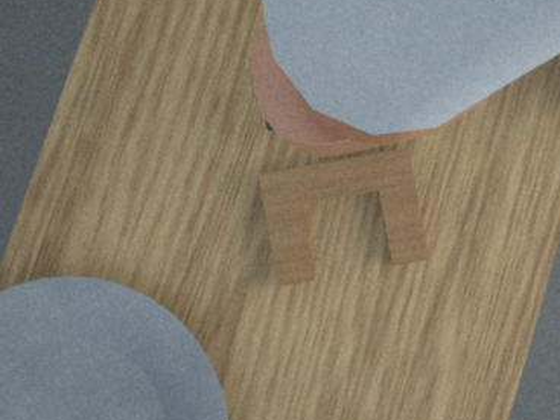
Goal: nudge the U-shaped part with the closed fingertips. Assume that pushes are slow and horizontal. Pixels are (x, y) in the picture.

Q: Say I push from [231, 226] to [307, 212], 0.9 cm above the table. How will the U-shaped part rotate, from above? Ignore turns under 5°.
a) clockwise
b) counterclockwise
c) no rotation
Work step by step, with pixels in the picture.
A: In the picture, it goes mostly right.
The center of mass is at [341, 206].
The push's line passes through the center of mass.
Pushing right, through the center of mass, slides it with almost no turn.
Answer: c
